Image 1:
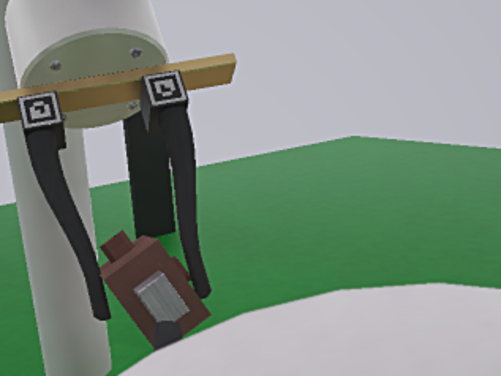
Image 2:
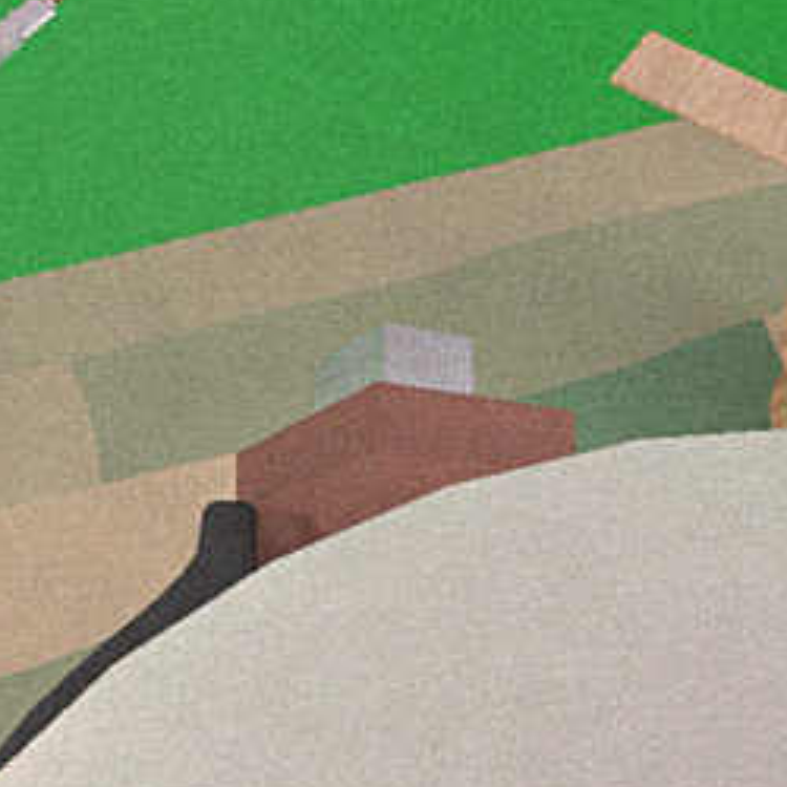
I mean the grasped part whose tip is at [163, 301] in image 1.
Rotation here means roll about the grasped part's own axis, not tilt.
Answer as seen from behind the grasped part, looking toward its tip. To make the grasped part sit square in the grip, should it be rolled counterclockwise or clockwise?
Counterclockwise

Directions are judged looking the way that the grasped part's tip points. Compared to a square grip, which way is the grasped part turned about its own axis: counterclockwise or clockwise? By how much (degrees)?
Clockwise, 24.9°

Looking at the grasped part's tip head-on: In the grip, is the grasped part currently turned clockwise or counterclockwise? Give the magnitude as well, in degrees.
Counterclockwise, 24.9°
